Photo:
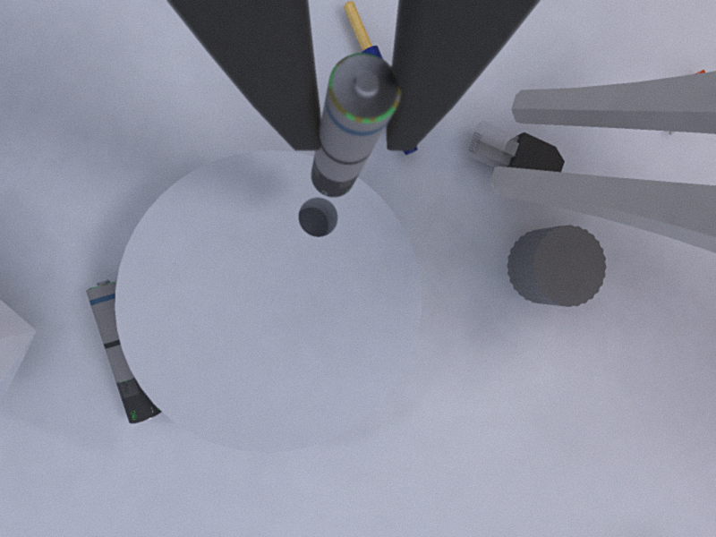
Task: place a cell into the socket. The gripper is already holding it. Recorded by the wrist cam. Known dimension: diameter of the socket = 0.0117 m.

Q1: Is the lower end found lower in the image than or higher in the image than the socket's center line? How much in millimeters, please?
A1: 7 mm higher
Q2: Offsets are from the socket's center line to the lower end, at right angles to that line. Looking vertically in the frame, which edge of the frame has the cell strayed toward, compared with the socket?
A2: The top edge
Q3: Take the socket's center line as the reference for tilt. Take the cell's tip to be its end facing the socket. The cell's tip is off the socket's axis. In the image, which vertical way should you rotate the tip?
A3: Up
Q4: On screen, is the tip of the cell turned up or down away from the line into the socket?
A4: down
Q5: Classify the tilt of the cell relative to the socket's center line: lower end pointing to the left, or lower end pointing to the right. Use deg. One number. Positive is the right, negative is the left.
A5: 2
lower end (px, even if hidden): (332, 176)
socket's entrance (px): (318, 217)
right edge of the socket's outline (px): (337, 217)
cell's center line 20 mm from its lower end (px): (343, 146)
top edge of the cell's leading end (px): (332, 155)
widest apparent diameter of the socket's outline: 40 px
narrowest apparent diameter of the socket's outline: 39 px
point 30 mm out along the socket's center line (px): (332, 201)
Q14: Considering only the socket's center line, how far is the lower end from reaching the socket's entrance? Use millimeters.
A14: Can't tell exactly when looking along the axis: about 18 to 32 mm. A side view would help.
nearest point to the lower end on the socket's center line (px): (330, 204)
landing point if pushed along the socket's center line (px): (320, 194)
